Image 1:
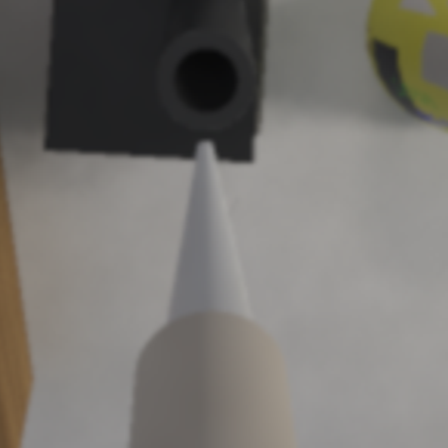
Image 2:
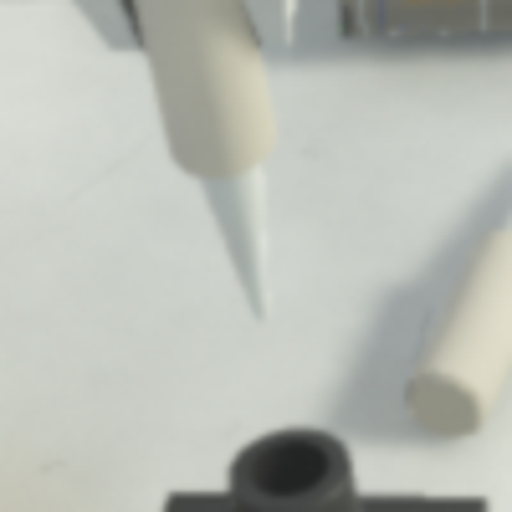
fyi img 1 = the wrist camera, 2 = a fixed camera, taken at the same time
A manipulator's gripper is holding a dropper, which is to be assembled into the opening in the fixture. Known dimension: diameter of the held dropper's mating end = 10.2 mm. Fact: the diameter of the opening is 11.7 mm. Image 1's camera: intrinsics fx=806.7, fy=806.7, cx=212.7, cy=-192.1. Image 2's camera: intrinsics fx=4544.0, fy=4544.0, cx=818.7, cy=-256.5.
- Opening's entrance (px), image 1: (206, 80)
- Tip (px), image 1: (205, 148)
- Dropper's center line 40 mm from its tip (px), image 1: (211, 398)
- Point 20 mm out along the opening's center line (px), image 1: (205, 123)
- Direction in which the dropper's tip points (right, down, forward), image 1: [-0.02, -0.17, 0.99]
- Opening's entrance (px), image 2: (289, 468)
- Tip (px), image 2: (261, 315)
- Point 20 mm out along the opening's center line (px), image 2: (270, 364)
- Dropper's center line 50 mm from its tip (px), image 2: (208, 78)
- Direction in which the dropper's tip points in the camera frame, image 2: [0.05, 0.72, 0.69]
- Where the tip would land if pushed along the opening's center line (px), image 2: (289, 468)
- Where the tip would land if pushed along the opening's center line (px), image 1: (206, 80)

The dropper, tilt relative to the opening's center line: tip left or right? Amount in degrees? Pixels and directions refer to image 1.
Left, 1°

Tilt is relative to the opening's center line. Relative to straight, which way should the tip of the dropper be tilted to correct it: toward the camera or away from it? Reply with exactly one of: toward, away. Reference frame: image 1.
away
